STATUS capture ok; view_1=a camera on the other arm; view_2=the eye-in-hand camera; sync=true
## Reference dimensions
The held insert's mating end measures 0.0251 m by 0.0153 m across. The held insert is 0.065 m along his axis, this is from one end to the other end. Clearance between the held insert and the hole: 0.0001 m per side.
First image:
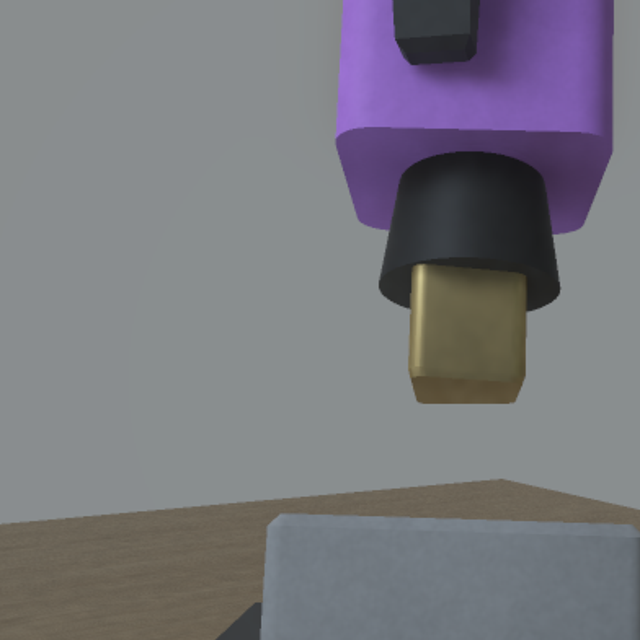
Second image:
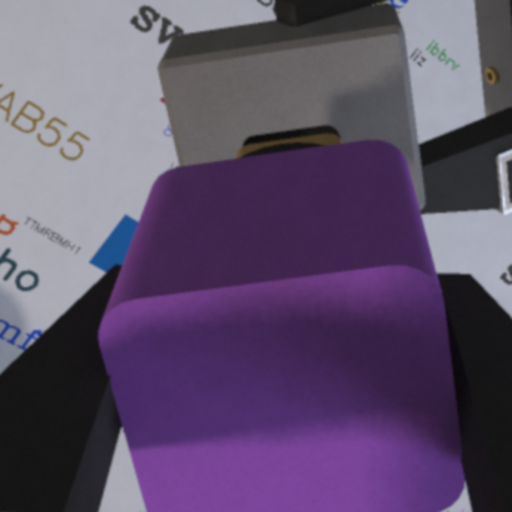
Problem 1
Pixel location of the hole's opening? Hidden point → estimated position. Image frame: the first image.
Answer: x=417, y=522
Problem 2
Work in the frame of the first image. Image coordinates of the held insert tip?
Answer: x=466, y=392
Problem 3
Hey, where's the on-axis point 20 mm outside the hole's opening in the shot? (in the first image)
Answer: x=422, y=380
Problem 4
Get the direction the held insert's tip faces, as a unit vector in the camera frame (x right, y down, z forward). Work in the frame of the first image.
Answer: [-0.03, 0.98, -0.17]
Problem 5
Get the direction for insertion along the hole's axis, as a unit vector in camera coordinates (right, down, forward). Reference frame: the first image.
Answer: [-0.03, 0.98, -0.17]
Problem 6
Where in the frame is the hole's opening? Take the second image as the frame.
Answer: x=294, y=163
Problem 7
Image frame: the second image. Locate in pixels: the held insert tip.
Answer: x=294, y=174
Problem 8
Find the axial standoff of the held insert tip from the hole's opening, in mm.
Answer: 18
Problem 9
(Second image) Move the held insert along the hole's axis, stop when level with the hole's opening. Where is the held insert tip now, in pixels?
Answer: x=295, y=136
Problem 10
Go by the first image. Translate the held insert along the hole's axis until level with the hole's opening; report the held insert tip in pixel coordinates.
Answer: x=462, y=524
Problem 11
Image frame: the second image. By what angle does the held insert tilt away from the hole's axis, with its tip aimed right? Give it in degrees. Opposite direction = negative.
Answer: 0.0
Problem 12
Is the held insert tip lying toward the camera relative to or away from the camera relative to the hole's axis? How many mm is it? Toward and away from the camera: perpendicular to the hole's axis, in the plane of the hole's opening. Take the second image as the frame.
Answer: 6 mm toward
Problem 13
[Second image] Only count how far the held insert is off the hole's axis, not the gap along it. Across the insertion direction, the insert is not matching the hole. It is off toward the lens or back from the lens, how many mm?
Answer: Toward the lens, 6 mm.
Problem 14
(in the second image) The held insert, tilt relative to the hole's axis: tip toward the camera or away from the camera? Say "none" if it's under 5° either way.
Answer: none
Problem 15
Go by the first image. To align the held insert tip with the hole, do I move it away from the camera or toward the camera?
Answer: Away
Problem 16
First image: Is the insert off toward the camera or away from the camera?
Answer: toward the camera
